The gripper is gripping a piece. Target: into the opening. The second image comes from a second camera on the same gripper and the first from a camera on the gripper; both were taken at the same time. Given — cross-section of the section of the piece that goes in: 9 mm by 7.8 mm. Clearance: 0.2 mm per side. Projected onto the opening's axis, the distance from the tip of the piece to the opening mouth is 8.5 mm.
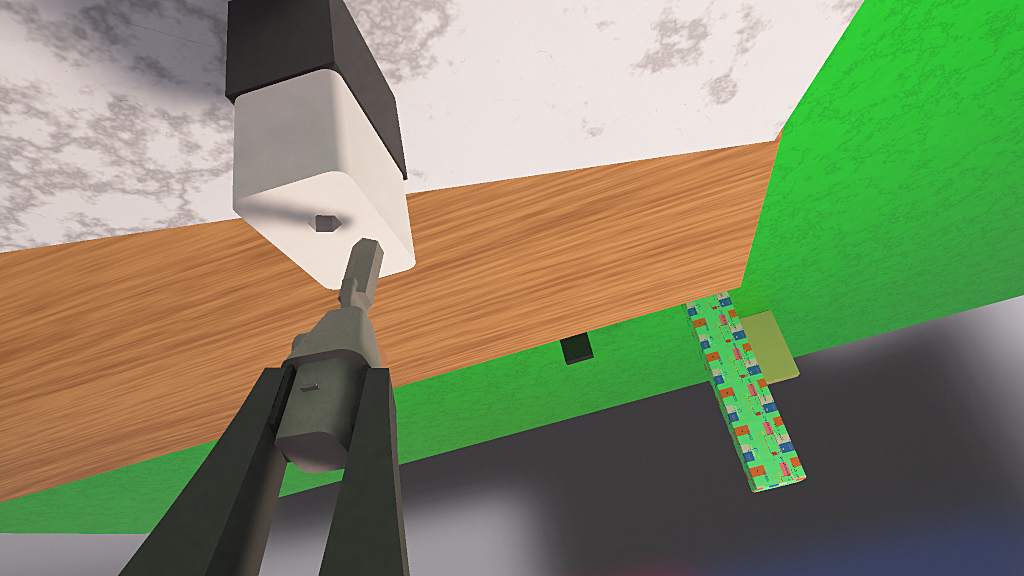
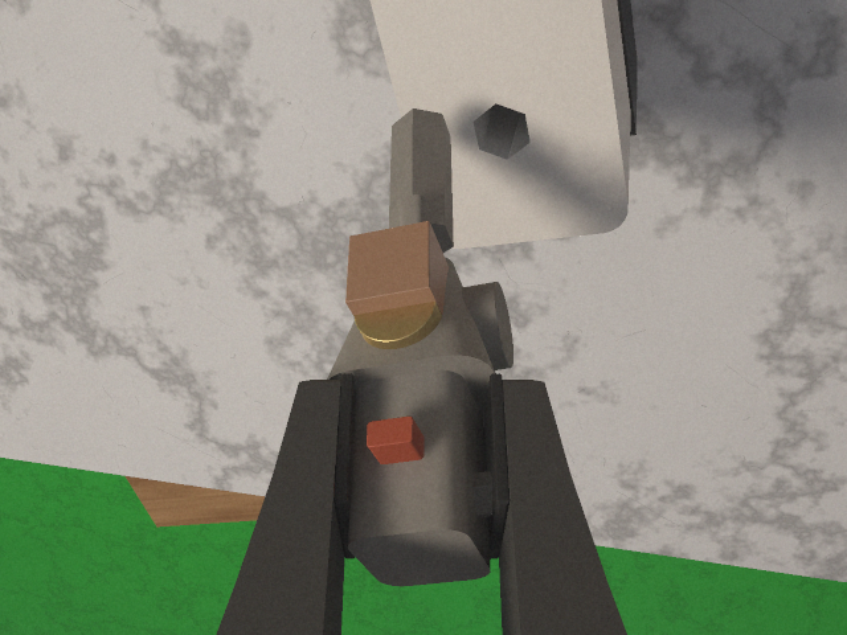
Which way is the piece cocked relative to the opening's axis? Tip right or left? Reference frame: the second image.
Left

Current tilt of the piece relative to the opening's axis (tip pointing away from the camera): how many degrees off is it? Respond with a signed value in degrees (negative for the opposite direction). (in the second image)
-15

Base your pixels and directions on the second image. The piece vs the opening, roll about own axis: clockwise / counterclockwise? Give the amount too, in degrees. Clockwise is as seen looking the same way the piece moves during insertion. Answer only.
0 degrees
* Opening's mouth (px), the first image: (325, 223)
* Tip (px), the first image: (368, 248)
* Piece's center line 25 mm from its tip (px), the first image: (352, 311)
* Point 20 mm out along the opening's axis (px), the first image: (329, 284)
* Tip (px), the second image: (421, 129)
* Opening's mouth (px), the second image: (501, 132)
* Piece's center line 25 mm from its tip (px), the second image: (421, 261)
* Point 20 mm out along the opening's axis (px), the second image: (483, 191)
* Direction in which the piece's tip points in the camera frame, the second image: [0.00, -0.81, 0.59]
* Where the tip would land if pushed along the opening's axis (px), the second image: (432, 107)
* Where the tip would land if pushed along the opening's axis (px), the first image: (366, 224)
